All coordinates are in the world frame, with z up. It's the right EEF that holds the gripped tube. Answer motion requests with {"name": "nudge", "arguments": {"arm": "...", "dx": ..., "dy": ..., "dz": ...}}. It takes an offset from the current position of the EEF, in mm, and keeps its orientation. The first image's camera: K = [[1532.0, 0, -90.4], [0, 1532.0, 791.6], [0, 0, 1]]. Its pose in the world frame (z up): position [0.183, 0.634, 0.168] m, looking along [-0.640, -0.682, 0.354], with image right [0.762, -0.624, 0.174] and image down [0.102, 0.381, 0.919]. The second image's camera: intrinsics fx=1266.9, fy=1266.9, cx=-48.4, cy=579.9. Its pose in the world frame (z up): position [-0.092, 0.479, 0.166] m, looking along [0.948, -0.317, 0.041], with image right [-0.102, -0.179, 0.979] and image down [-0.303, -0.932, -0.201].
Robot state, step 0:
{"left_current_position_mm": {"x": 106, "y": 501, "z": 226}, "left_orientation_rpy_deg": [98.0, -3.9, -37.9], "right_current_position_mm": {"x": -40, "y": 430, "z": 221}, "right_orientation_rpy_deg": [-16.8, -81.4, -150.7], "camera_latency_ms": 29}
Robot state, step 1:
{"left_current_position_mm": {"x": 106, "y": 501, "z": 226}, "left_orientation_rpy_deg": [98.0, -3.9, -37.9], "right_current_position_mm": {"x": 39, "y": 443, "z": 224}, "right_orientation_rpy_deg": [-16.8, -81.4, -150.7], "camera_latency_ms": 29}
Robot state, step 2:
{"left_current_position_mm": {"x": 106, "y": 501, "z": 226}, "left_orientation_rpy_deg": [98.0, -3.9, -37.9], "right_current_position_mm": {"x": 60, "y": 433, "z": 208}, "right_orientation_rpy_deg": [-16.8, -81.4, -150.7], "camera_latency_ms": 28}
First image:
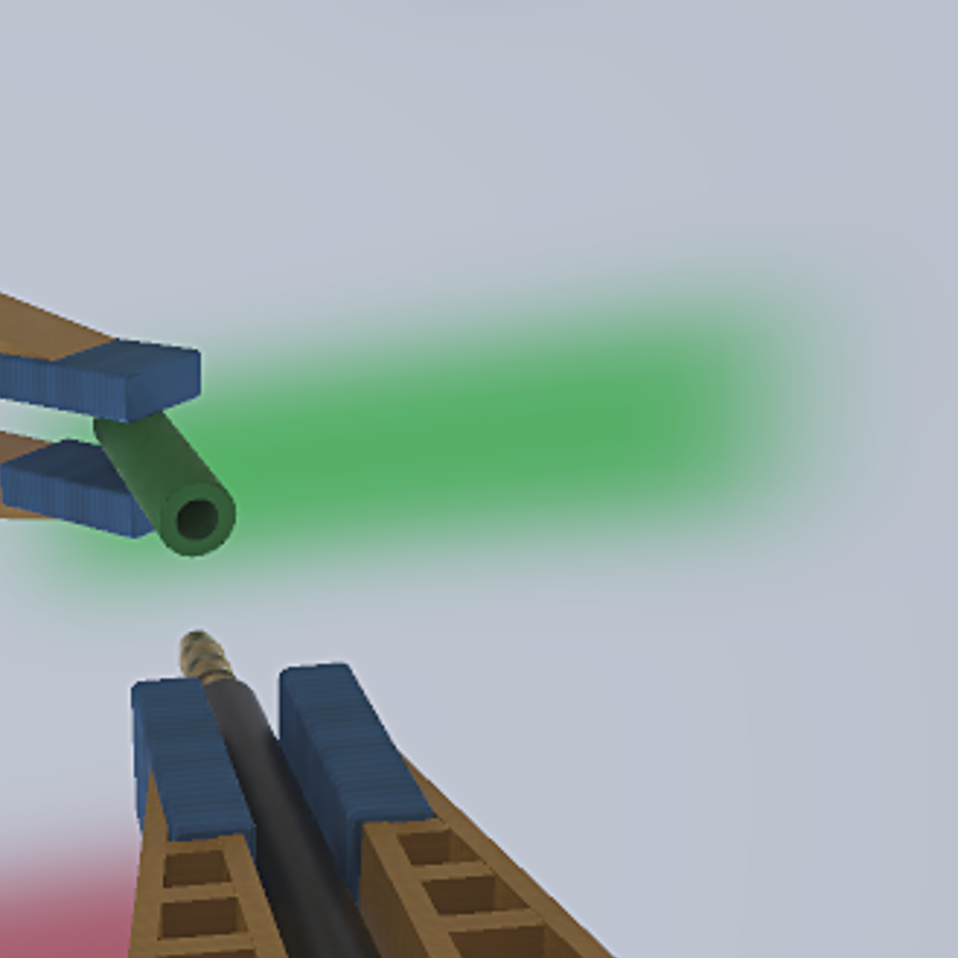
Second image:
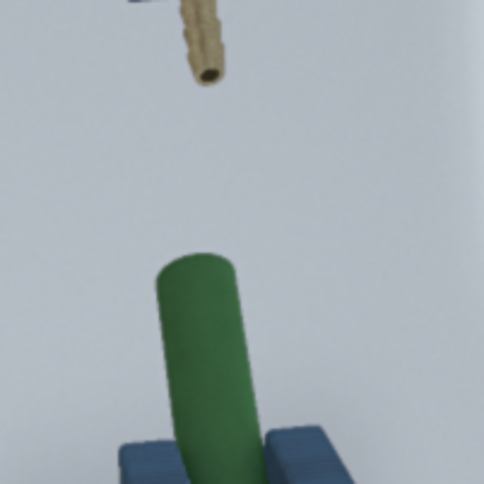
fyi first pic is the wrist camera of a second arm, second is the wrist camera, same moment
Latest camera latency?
28 ms
